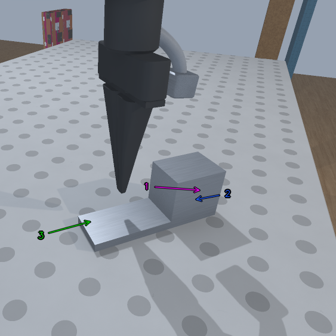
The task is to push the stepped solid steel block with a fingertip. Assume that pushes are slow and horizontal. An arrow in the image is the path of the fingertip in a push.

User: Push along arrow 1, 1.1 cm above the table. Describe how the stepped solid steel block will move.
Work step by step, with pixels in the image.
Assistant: The push goes from (155, 186) to (199, 190).
In the image, it goes mostly right.
The center of mass is at (173, 194). Projected to the push's height, it's at (171, 204).
The push's line passes above the center of mass.
Pushing right, above the center of mass, turns it clockwise.
Answer: It slides, and turns clockwise by about 15° (seen from above).
